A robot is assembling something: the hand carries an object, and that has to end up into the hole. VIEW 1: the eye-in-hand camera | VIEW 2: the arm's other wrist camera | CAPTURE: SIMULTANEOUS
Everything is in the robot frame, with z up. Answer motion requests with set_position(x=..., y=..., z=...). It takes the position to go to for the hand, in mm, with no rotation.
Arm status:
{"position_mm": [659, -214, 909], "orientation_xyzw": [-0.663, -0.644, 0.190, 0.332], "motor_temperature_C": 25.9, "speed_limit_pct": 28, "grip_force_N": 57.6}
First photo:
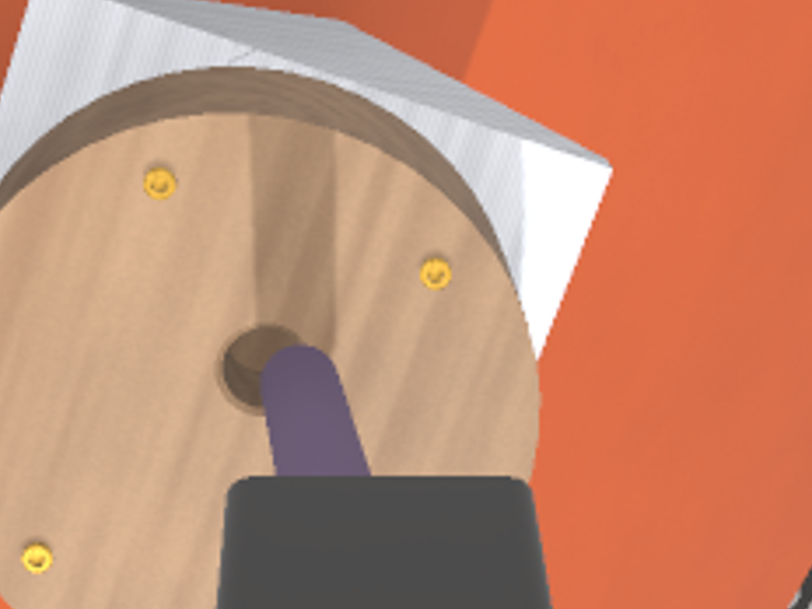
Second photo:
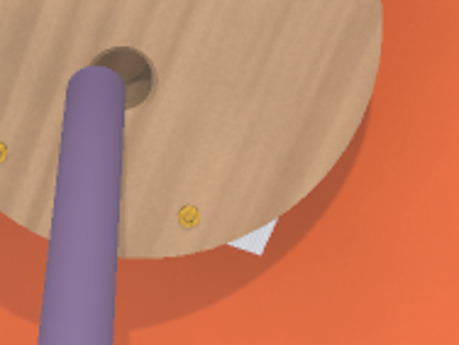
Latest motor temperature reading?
25.9 C

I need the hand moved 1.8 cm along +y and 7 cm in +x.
set_position(x=729, y=-196, z=909)
